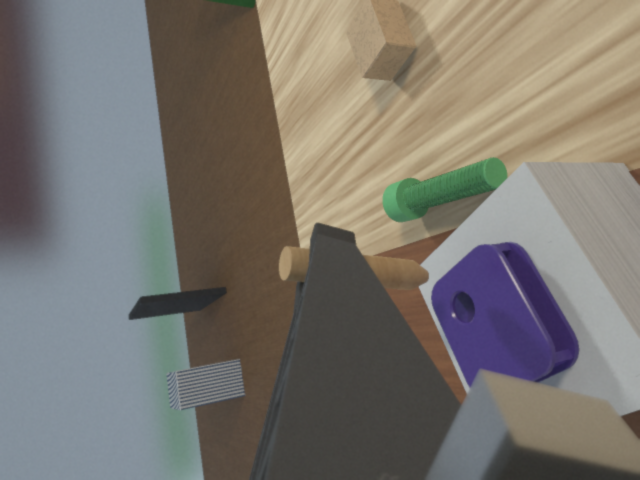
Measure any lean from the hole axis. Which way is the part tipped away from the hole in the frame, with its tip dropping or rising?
dropping
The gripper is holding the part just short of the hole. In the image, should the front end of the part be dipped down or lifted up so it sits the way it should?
up
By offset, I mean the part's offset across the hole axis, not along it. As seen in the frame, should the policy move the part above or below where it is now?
Below
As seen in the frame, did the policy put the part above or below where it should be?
Above
